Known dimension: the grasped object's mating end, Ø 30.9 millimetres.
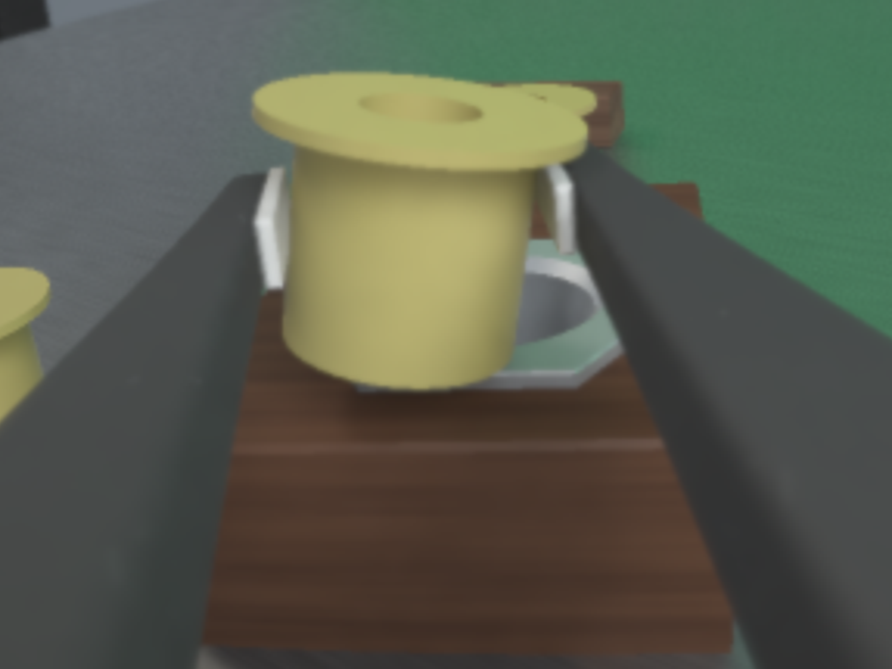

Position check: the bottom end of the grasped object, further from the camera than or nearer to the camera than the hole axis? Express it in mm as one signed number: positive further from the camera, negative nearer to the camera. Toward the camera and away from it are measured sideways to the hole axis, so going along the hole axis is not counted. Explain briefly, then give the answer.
Lower end at [398, 336], hole at [486, 298]
Gap along the axis ≈ 4.5 mm
Pushed straight in, it lands at [402, 366]
Its miss has a component of 58.8 px nearer to the camera
Scale that way ≈ 2.83 px/mm
Offset = 58.8 / 2.83 = 20.8 mm
=> -20.8
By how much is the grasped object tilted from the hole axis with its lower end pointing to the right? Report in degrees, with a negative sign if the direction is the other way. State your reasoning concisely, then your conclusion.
Lower end at [398, 336]
30 mm back along its center line: [420, 116]
If it were straight, that would be at [371, 117]
The difference has a component of 48.5 px to the right
At about 8.05 px/mm, that's 48.5 / 8.05 = 6.0 mm
Its rear end leans asin(6.0 / 30) = 12° that way, so its lower end points to the left
=> -12
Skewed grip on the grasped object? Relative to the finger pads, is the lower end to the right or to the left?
left
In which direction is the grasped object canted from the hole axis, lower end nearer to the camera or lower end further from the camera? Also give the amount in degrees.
0°
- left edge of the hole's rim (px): [379, 310]
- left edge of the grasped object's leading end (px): [283, 327]
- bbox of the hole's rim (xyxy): [380, 259, 593, 344]
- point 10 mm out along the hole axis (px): [480, 236]
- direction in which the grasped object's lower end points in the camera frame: [-0.11, 0.91, 0.41]
